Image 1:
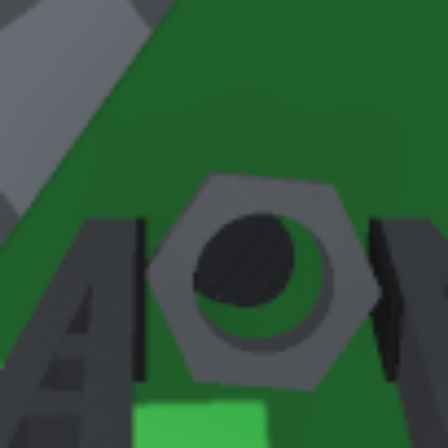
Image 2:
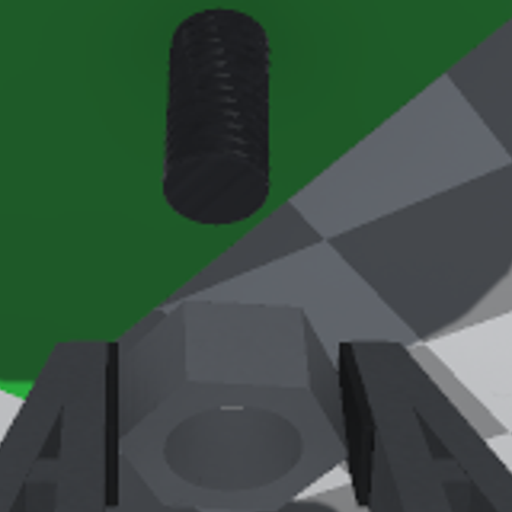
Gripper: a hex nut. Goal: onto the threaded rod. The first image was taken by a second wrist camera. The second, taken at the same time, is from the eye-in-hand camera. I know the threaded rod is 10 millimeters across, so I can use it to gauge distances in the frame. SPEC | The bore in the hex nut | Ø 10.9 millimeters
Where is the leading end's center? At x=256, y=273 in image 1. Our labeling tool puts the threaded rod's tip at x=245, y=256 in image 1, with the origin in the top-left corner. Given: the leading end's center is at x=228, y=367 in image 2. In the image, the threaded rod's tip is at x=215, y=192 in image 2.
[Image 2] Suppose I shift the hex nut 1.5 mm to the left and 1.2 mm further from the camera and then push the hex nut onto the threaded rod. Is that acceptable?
Not yet. Swing the hex nut's back end 3° to the left and 5° further from the camera, pivoting on its leading end. Then make that move, and slide it straight on.
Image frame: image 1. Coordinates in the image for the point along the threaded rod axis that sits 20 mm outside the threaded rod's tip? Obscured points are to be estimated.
x=273, y=257
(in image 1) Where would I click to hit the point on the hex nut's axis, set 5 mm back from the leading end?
x=261, y=279
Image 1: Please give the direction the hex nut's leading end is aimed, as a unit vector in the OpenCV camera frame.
[0.00, -0.04, 1.00]
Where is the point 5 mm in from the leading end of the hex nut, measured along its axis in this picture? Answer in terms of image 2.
x=231, y=414
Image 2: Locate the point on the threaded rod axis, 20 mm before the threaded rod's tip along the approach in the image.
x=210, y=371
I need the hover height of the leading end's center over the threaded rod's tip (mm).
20.4
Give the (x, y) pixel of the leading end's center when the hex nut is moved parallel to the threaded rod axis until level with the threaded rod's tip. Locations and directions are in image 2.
x=232, y=183
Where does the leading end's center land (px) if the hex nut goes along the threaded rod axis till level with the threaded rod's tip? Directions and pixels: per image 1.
x=230, y=269
